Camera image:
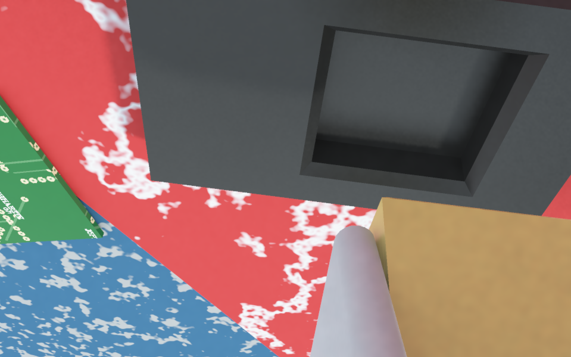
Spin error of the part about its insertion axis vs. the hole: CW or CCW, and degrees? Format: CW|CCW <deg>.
CW 2
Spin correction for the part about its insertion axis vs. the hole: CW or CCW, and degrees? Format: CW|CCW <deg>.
CCW 2
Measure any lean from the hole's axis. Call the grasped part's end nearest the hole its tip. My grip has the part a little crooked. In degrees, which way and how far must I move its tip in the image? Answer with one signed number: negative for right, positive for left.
-2°
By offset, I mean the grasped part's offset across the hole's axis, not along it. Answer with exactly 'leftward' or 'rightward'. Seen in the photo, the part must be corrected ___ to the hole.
leftward
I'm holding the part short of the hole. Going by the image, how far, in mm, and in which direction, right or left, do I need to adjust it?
4.7 mm, left
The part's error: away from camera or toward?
Toward the camera.
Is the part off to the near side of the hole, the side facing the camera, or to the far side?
near
